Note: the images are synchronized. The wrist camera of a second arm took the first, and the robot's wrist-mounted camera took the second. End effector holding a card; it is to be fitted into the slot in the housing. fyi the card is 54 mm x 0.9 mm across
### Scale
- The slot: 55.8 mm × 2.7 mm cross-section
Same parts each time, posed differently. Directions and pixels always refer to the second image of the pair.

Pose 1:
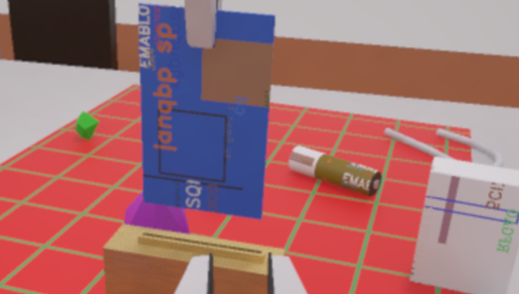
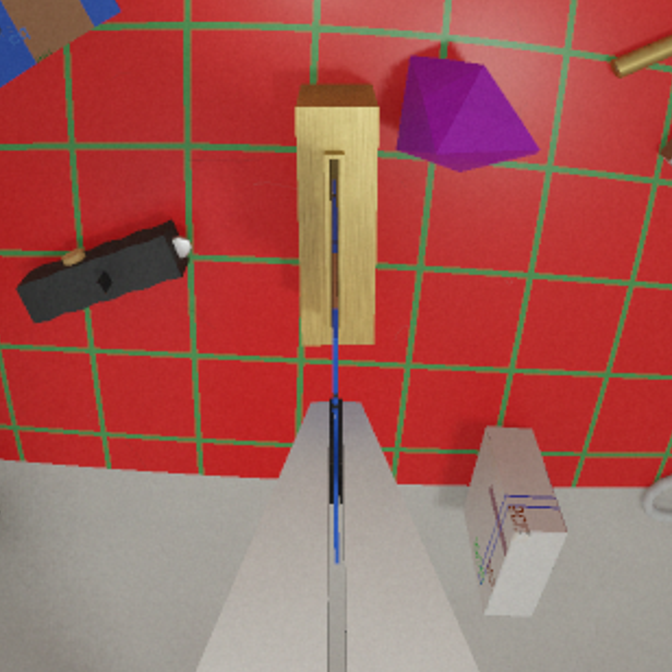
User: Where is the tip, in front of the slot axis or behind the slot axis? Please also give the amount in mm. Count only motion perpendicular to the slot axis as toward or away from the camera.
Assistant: 0.0 mm
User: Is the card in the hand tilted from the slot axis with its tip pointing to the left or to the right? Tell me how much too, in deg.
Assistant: 0°
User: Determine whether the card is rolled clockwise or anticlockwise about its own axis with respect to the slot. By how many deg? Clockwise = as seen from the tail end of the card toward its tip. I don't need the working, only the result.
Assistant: 0°
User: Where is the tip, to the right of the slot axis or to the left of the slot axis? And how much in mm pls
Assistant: 0.0 mm
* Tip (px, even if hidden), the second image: [335, 269]

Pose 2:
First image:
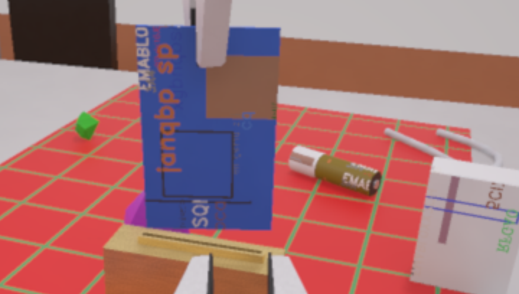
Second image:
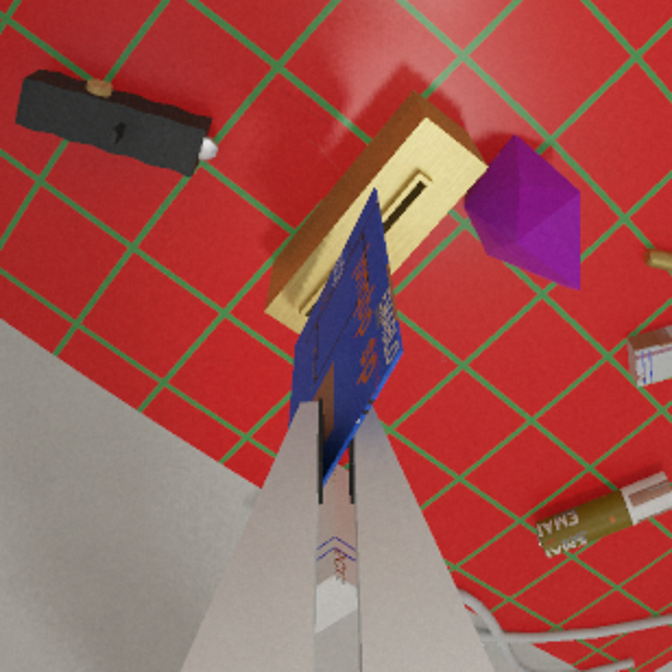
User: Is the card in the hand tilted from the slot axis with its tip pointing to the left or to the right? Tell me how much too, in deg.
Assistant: Left, 1°
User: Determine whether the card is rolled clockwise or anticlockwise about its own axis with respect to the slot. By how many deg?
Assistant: Anticlockwise, 13°
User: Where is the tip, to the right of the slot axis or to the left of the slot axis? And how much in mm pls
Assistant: Left, 8.7 mm
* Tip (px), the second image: [333, 269]

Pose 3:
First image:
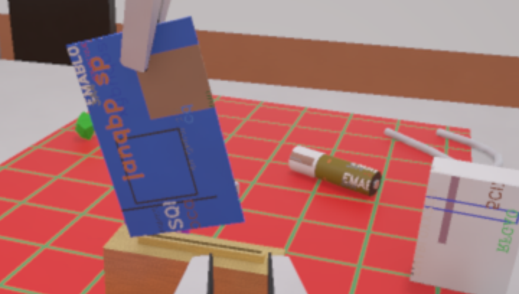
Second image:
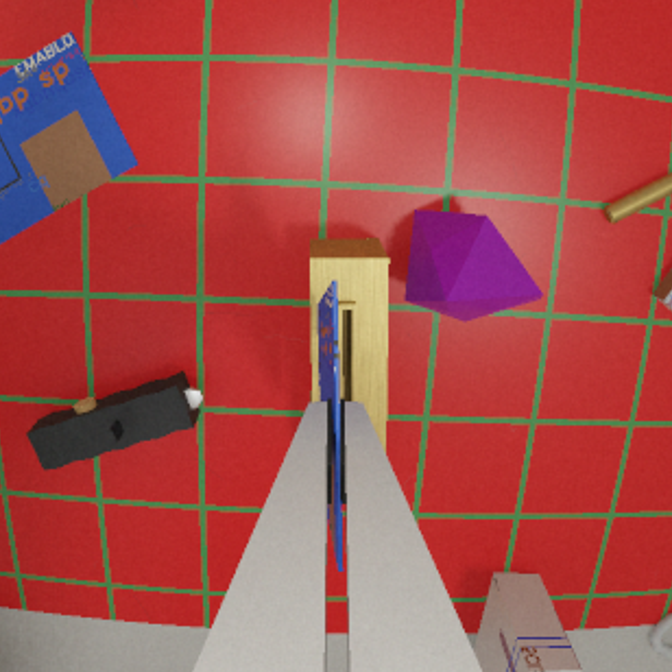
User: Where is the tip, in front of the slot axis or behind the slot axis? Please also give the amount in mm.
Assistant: In front, 4.8 mm
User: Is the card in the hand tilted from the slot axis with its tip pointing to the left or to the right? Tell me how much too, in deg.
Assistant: Left, 3°
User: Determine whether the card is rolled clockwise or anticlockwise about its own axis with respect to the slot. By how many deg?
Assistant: 0°
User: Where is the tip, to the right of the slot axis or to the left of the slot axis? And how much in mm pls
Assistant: Left, 8.1 mm
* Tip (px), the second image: [320, 395]

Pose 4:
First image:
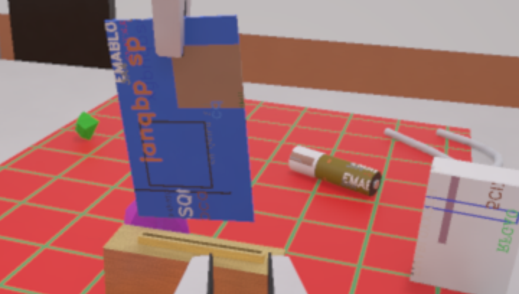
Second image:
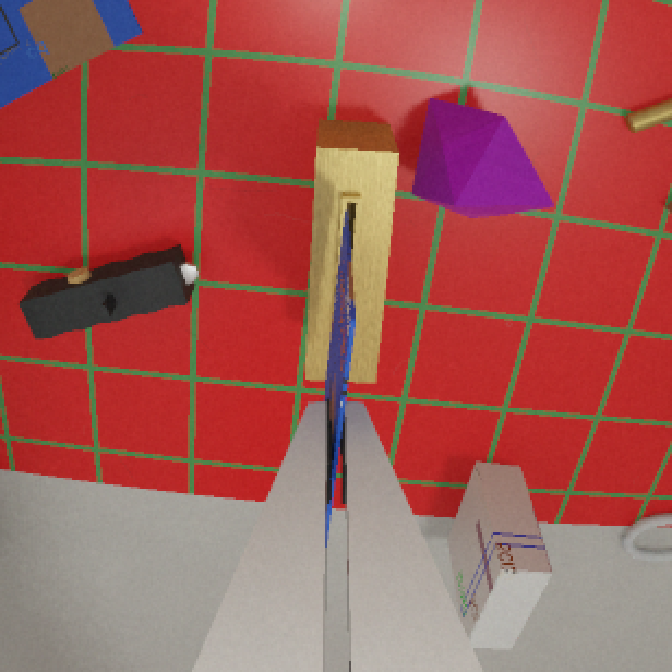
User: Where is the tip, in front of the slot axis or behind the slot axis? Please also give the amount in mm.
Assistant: In front, 2.3 mm
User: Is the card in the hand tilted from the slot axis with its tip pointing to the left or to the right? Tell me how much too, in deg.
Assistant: 0°
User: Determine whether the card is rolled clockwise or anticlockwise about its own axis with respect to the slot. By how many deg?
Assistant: Clockwise, 3°
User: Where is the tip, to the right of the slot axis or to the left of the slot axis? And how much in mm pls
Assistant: Left, 2.9 mm
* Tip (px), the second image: [336, 301]

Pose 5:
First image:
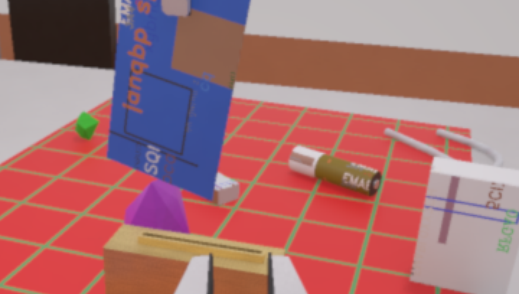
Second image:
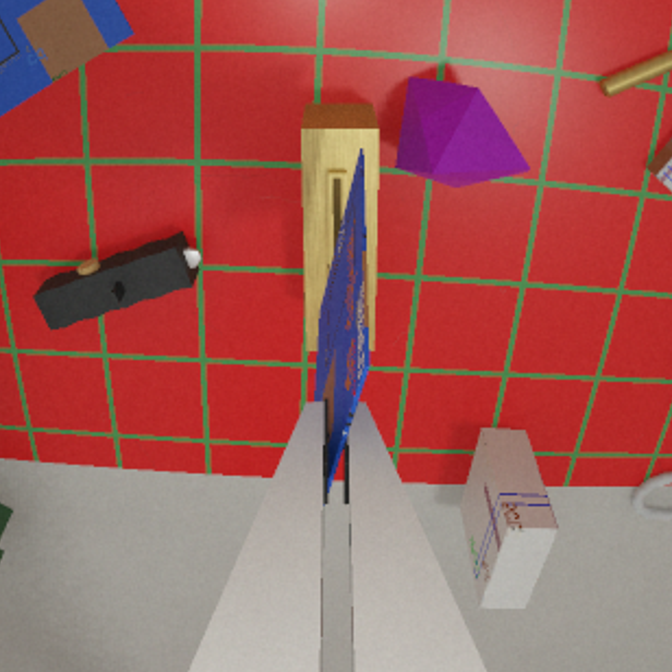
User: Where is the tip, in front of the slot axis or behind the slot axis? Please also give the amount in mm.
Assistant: In front, 20.3 mm
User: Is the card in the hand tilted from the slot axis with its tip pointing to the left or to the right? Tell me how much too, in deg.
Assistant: Right, 1°
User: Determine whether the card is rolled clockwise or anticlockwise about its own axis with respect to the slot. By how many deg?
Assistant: Clockwise, 12°
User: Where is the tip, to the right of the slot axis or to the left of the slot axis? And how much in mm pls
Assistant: Right, 0.8 mm
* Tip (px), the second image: [340, 235]
